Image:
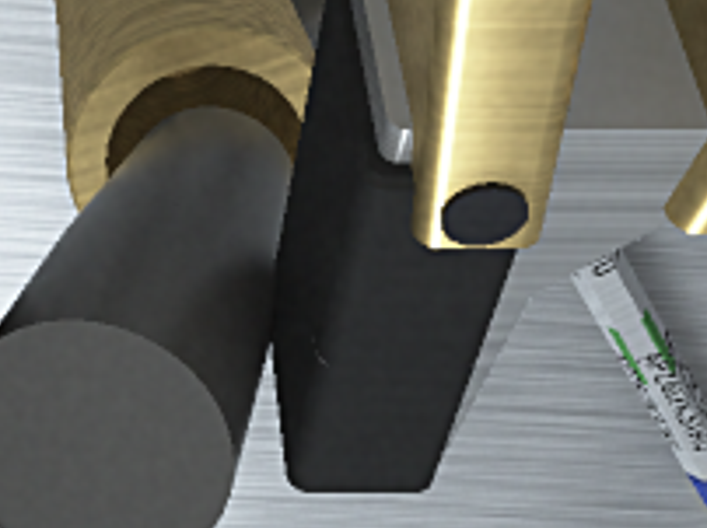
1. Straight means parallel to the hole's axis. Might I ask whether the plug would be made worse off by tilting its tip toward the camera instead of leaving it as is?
No
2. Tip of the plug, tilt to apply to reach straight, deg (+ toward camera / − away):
6°
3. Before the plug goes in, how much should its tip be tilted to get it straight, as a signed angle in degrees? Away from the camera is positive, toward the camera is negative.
-6°
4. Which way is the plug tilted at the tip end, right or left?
Right
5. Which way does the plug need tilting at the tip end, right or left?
Left
